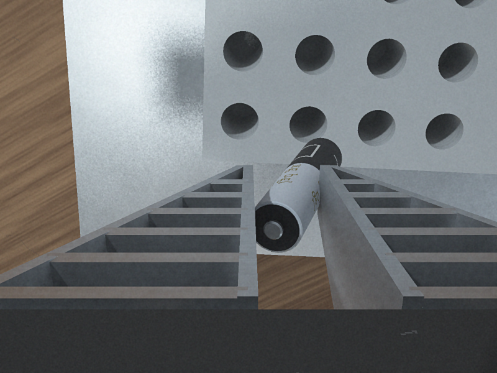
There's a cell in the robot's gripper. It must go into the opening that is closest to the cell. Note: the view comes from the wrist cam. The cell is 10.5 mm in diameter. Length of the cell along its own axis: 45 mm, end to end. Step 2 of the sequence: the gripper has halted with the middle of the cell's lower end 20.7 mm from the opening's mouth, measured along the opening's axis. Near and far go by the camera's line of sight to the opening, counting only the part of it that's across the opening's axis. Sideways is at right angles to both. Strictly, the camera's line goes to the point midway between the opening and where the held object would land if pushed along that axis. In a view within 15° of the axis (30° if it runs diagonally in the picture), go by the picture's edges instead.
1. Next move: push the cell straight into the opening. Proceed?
Not yet. Swing the cell's back end 17 degrees right and 8 degrees farther from the camera, pivoting on its tip. Move the cell 2.9 mm closer to the camera. Then slide it straight in.
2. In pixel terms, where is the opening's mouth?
[308, 124]
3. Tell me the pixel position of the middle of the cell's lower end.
[321, 157]
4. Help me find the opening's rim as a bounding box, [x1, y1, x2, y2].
[289, 106, 327, 142]
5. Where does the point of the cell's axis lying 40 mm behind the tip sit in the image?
[280, 219]
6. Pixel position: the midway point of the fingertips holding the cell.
[285, 189]
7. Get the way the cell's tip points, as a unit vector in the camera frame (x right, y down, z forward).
[0.32, -0.35, 0.88]
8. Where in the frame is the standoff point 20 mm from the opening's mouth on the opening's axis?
[316, 146]
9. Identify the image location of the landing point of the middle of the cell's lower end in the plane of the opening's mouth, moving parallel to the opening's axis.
[313, 133]
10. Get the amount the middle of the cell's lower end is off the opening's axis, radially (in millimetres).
2.9 mm
